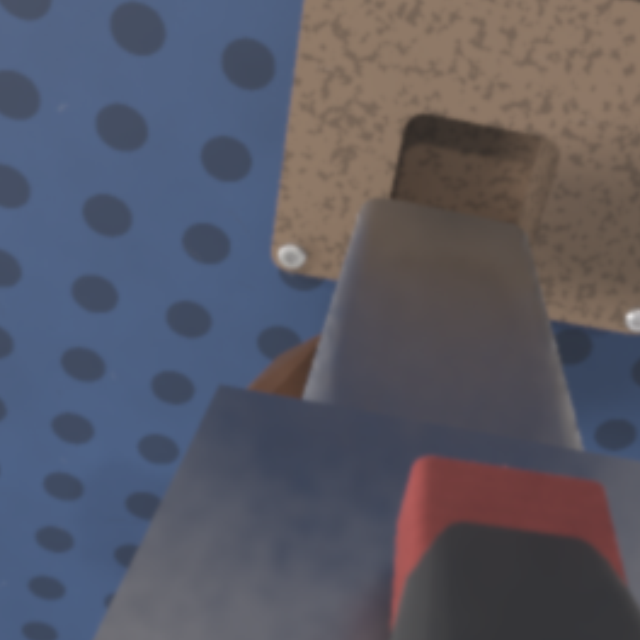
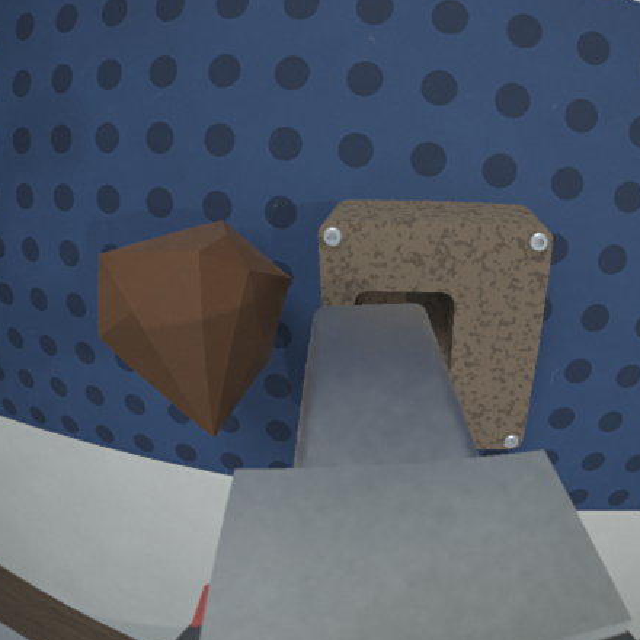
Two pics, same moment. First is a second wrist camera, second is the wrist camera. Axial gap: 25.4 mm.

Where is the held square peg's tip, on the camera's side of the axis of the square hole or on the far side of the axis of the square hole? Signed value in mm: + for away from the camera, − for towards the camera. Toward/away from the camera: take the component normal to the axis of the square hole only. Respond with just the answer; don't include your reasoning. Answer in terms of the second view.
-5.6

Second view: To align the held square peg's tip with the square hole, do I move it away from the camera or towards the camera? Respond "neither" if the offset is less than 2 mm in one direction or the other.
away

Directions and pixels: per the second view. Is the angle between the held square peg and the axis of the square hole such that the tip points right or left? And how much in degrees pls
left, 8 degrees

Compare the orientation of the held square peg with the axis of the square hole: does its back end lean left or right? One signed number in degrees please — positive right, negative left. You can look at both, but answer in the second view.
8

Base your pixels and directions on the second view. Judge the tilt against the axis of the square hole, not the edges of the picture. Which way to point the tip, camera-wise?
Toward the camera.

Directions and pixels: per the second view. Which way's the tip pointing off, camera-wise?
Away from the camera.

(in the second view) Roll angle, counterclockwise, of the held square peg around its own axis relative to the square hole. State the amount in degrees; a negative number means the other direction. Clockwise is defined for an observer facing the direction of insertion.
0

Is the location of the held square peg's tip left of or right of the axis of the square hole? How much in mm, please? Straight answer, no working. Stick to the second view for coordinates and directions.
left, 11.0 mm

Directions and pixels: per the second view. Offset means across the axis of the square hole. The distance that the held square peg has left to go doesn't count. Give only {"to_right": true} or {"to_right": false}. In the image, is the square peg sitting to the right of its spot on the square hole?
{"to_right": false}
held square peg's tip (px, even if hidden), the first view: (430, 285)
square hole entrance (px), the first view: (469, 195)
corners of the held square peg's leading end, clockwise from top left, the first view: (367, 197), (525, 229), (489, 366), (340, 338)
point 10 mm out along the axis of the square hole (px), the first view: (470, 215)
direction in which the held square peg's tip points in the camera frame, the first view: [0.00, -0.32, 0.95]
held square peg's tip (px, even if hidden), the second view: (370, 353)
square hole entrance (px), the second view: (404, 336)
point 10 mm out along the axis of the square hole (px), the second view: (403, 349)
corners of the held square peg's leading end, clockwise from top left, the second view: (316, 308), (422, 304), (420, 393), (323, 398)
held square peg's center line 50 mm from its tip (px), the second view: (381, 451)
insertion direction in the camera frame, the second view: [-0.01, -0.44, 0.90]
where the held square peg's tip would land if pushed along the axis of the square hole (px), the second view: (376, 320)
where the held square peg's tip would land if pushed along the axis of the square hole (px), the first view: (433, 227)

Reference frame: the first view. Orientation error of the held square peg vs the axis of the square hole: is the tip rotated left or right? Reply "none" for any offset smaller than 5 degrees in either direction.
none
